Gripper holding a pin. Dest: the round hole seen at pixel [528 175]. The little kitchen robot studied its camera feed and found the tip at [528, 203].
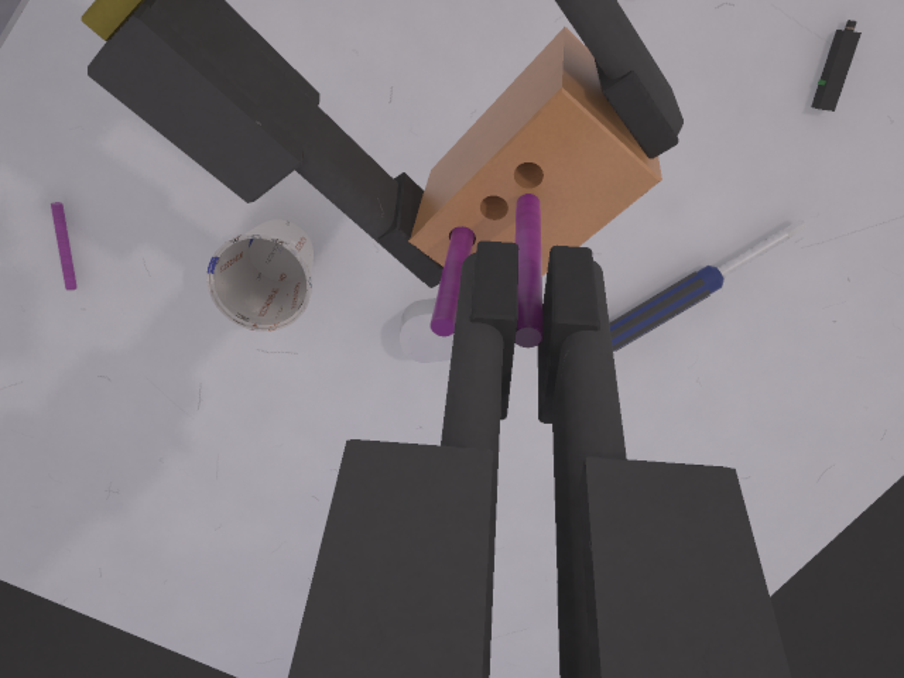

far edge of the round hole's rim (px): [527, 188]
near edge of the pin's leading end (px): [529, 192]
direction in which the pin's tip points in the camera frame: [0.07, -0.67, 0.74]
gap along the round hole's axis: 2.0 mm
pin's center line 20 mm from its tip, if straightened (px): [522, 255]
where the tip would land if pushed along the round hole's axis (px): [528, 198]
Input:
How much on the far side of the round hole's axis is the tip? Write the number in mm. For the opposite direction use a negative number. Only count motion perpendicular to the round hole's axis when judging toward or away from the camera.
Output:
5.9
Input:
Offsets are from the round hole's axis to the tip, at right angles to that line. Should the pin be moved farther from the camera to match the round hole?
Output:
No
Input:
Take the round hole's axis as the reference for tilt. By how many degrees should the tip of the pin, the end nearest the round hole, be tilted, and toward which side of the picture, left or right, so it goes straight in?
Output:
3° to the right
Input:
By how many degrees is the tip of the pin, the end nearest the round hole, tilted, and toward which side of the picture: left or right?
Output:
3° to the left
